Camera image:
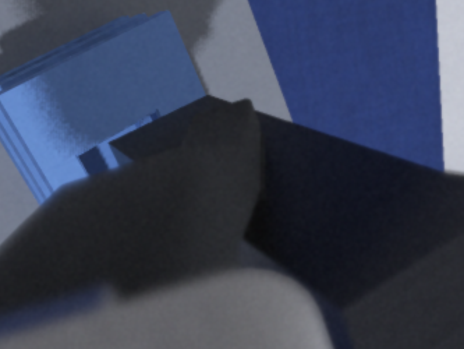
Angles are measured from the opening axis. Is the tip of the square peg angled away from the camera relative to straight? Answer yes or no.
yes

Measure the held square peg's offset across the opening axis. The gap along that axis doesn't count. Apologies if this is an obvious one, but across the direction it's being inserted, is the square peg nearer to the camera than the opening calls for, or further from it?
nearer

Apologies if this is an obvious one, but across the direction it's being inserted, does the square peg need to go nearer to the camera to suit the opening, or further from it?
further

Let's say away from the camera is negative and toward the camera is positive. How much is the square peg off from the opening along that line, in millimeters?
+8.9 mm

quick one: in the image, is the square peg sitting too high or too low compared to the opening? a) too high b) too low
a

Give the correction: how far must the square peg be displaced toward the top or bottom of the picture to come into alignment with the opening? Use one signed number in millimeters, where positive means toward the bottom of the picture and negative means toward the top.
+4.9 mm

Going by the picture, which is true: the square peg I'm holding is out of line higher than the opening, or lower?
higher

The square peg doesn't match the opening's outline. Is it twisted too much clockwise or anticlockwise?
clockwise

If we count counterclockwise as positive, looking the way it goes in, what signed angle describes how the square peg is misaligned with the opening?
-2°

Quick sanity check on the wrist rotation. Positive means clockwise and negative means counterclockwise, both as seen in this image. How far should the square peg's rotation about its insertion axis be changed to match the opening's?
-2°

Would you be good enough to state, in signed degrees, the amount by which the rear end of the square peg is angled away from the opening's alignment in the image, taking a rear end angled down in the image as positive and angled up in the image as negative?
+6°
